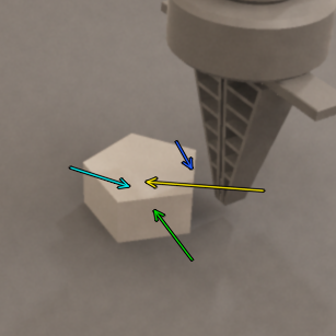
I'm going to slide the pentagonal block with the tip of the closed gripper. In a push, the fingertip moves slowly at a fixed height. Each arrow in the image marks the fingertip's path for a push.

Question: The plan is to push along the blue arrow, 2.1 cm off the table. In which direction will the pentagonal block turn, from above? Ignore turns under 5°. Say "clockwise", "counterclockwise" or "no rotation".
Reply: clockwise
